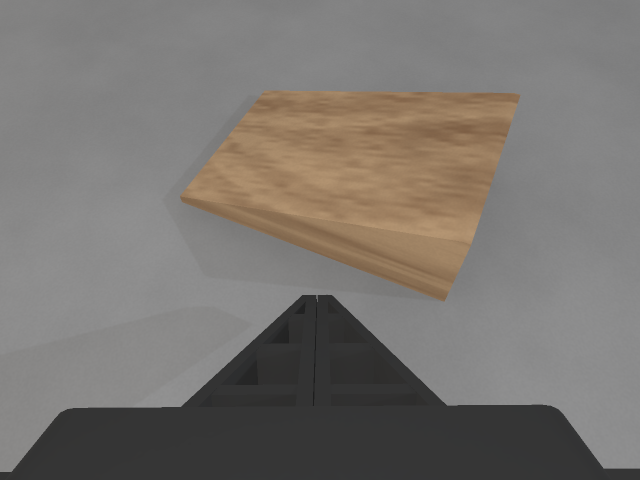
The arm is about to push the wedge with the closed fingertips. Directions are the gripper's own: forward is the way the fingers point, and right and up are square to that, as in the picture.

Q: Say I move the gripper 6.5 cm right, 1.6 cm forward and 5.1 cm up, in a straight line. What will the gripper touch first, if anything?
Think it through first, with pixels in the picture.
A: Path of the gripper's tip: (317, 306) to (568, 97)
Height above the table: 1.2 cm to 4.2 cm
After 2.4 cm, a finger hits the wedge at (402, 236).
Answer: The wedge
